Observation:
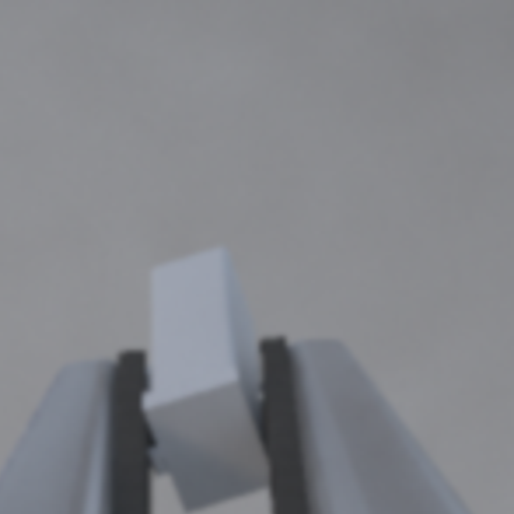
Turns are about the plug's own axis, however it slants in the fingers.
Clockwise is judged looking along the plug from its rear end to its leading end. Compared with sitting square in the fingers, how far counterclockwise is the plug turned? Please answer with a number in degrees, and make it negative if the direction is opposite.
15
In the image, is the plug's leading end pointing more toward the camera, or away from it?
away
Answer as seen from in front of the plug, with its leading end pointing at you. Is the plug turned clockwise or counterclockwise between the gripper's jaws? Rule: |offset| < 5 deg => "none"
clockwise
